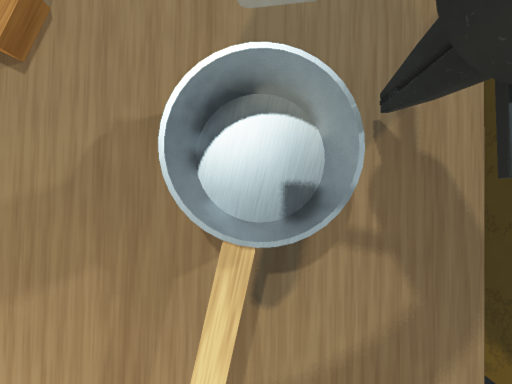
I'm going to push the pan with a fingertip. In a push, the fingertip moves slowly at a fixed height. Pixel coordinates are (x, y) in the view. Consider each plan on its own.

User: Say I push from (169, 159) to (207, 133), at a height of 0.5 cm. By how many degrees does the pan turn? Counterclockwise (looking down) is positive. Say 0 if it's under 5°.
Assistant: -16

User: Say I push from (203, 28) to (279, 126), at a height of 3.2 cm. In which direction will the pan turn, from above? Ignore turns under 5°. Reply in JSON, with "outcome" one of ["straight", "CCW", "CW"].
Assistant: {"outcome": "CW"}

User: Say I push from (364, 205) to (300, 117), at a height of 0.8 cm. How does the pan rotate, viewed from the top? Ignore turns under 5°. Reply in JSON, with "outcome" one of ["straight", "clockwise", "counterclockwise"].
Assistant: {"outcome": "counterclockwise"}
